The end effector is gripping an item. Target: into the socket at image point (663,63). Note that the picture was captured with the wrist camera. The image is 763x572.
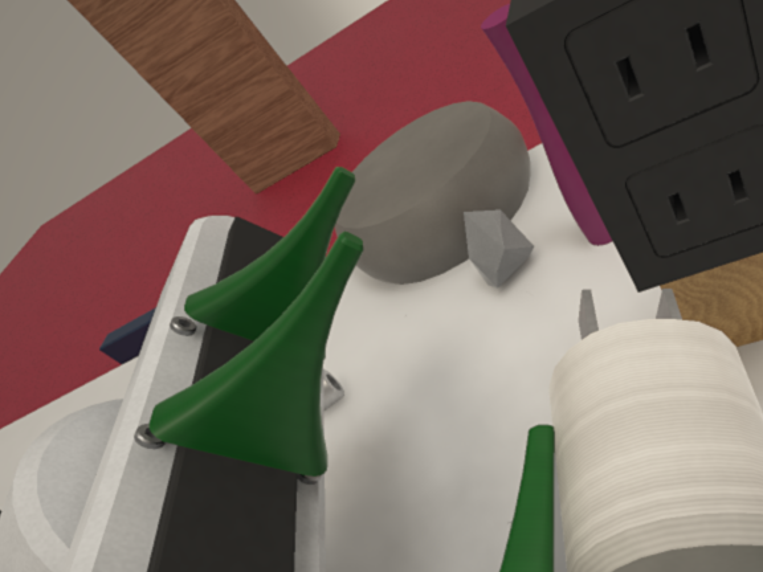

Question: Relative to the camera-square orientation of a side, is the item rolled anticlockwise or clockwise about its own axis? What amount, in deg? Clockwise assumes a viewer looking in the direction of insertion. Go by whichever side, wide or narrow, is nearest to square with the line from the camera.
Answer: 18 degrees clockwise
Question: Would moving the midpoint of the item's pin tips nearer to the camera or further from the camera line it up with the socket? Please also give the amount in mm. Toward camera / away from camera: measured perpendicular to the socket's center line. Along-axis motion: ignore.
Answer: 17.3 mm nearer
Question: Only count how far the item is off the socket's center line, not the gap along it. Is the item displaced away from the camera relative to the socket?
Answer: Yes
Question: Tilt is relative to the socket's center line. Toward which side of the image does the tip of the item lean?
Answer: Left
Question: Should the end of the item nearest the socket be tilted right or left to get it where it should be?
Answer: right
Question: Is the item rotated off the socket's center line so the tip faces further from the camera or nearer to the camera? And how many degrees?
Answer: 2 degrees further
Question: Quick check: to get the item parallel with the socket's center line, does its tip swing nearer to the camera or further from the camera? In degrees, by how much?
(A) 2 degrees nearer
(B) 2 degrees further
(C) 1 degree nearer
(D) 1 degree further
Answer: A
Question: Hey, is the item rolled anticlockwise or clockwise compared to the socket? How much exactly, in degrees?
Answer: 29 degrees clockwise
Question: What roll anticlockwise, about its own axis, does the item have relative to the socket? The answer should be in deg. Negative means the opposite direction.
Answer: -29
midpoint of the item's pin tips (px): [623, 303]
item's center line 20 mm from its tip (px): [646, 397]
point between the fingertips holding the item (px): [660, 436]
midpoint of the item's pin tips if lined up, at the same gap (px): [688, 199]
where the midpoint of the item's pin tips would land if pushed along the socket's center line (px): [614, 162]
